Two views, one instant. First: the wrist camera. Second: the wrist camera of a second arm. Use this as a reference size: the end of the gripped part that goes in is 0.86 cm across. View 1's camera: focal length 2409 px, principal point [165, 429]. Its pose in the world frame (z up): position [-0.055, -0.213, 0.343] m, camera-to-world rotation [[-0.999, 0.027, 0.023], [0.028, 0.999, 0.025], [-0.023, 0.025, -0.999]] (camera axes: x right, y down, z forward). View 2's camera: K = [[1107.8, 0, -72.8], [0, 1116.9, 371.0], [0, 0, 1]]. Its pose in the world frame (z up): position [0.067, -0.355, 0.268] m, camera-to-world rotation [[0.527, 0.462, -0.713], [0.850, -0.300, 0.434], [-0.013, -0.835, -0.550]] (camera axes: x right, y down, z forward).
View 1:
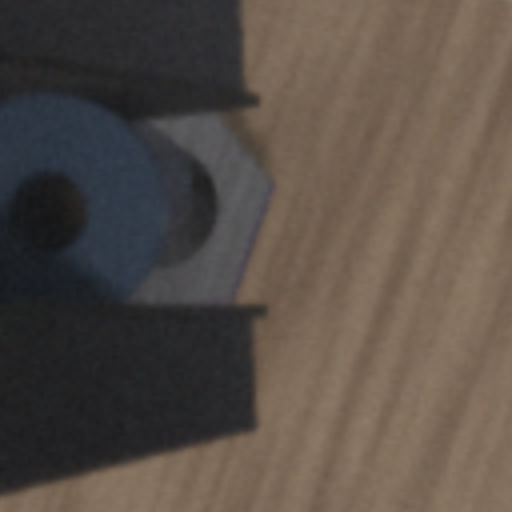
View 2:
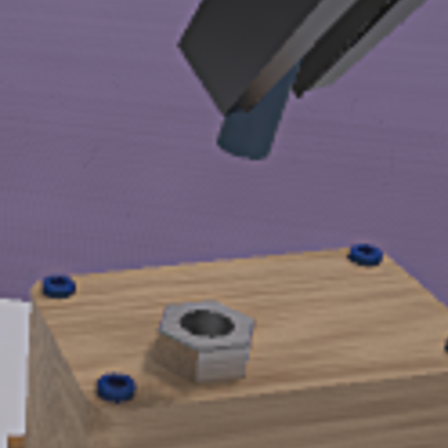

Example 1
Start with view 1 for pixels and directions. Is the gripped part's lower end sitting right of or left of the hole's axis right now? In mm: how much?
1.0 mm left
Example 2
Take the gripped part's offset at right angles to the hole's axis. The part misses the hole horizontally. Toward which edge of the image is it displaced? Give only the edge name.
left
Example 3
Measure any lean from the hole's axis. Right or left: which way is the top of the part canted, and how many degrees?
Left, 6 degrees
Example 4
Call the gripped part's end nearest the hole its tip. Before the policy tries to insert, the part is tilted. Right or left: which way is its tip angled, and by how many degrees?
Right, 6 degrees
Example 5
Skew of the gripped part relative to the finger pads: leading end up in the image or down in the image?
Up
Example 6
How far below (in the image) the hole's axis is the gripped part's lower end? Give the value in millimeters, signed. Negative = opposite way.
1.3
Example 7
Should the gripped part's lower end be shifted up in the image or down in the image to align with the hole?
Up
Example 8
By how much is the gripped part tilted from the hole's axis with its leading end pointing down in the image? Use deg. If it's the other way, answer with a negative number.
-7
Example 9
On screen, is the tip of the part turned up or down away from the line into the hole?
up
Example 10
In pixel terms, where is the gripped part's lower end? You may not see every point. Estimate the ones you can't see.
[121, 190]
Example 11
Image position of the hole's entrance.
[152, 205]
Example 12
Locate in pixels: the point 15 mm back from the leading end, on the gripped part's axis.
[81, 201]
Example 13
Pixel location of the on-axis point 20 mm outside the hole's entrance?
[144, 184]
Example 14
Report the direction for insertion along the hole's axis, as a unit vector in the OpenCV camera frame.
[0.02, -0.03, 1.00]
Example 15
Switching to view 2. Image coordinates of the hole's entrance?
[206, 323]
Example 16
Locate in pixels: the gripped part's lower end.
[242, 148]
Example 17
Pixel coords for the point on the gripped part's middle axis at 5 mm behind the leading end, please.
[252, 118]
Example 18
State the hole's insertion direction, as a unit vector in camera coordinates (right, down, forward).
[0.01, 0.83, 0.55]
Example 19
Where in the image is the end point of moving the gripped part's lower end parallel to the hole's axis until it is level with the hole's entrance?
[216, 324]
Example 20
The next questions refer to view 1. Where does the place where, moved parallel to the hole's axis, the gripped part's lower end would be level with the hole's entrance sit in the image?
[139, 223]
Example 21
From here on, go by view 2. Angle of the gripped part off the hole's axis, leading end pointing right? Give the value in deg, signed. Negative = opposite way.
-9
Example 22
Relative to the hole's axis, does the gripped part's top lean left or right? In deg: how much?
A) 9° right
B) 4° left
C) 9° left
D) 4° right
A
